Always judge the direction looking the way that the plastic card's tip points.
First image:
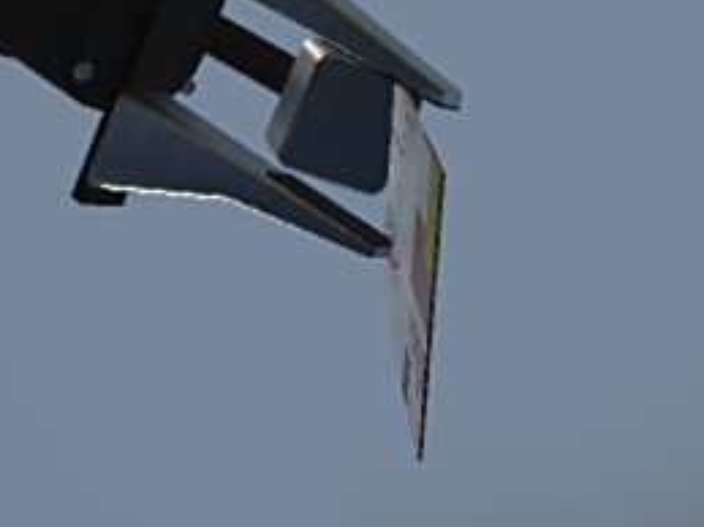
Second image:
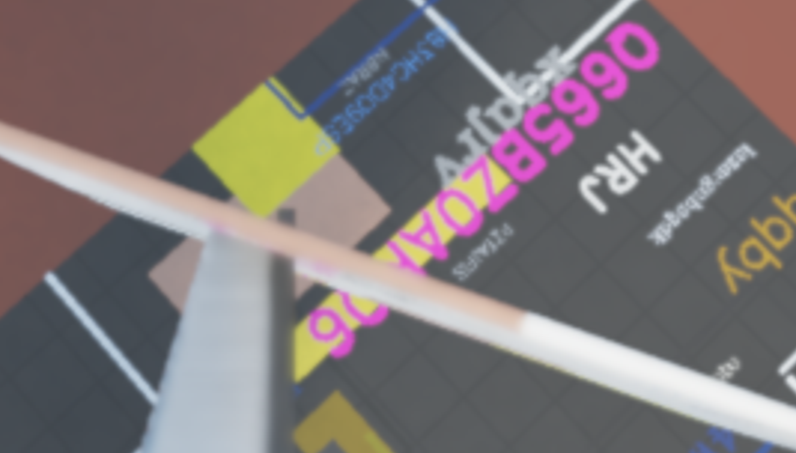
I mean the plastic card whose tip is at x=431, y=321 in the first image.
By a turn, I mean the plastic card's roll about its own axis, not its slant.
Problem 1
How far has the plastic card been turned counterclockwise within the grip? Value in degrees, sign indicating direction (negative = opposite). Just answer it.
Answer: -19
